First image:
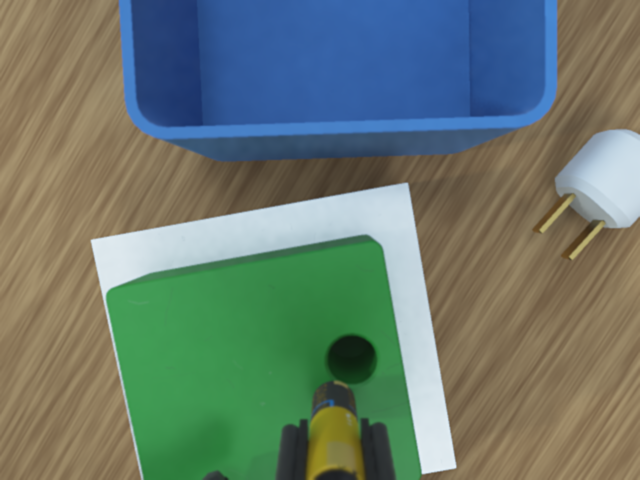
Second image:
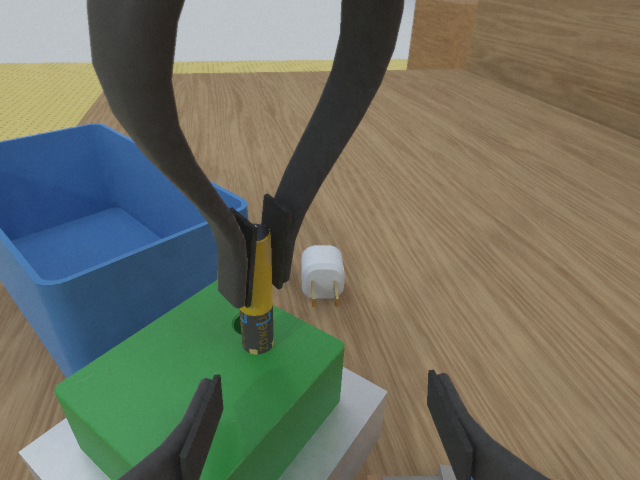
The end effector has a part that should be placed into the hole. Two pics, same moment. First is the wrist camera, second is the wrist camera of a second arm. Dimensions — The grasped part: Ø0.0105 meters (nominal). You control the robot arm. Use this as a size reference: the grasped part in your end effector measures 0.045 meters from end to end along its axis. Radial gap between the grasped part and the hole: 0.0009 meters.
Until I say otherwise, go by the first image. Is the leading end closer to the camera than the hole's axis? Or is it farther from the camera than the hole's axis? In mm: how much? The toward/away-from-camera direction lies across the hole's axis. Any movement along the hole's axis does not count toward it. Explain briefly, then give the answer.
The first image: leading end at [333, 401], hole at [352, 360]
The second image: leading end at [258, 343], hole at [251, 322]
Let g be the gap along the axis, d the offset away from the first image's camera, and s the offset to the right in the first image
s ≈ -5.3 mm
In the first image it looks 8.9 mm out along the axis: 0.27 g + 0.96 d + 0.07 s = 8.9
In the second image it looks -7.2 mm out along the axis: 0.73 g - 0.54 d + 0.42 s = -7.2
Solving: g = 0.3 mm, d = 9.6 mm
Answer: farther, 9.6 mm
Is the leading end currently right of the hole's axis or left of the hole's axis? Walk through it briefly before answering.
Leading end at [333, 401], hole at [352, 360]
Gap along the axis ≈ 0.2 mm
Pushed straight in, it lands at [333, 401]
Its miss has a component of 21.7 px left
Scale that way ≈ 4.1 px/mm
Offset = 21.7 / 4.1 = 5.3 mm
Answer: left
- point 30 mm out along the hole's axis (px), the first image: [358, 404]
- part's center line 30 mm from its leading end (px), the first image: [335, 457]
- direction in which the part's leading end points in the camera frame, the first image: [0.00, -0.08, 1.00]
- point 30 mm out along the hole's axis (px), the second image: [245, 252]
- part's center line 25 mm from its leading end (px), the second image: [254, 285]
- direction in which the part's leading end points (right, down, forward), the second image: [-0.04, 0.84, 0.54]
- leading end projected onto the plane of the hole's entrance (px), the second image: [258, 343]
